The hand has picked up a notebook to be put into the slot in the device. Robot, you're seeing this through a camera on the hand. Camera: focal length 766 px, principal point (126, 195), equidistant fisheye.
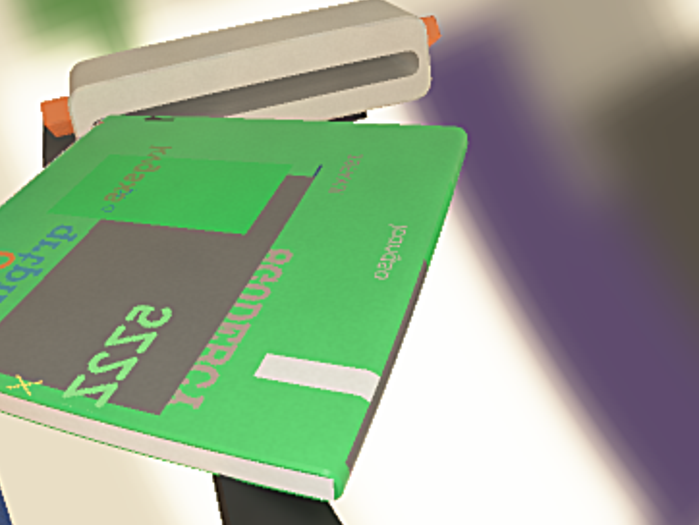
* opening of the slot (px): (261, 95)
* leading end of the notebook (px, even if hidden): (270, 130)
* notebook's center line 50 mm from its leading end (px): (169, 256)
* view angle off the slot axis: 22 degrees
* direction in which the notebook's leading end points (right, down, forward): [0.50, -0.51, 0.70]
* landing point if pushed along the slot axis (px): (244, 93)
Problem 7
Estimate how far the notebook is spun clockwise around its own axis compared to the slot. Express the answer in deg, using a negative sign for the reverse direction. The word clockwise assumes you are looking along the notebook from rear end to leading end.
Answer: 1
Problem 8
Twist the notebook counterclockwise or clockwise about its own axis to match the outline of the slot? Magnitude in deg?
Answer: counterclockwise, 1 degree
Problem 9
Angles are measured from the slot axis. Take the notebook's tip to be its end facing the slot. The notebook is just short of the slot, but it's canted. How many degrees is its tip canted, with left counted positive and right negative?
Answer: -33°
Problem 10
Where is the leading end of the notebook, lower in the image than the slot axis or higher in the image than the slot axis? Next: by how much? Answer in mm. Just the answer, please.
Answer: higher, 1 mm
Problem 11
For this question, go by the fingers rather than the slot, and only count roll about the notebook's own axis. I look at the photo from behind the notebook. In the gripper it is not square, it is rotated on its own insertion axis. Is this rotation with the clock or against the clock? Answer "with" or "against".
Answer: against
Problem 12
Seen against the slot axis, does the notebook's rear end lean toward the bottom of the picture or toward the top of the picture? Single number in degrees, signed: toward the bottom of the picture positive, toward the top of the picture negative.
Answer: 10
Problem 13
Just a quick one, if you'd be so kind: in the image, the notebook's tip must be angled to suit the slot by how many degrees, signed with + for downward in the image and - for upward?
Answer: +10°
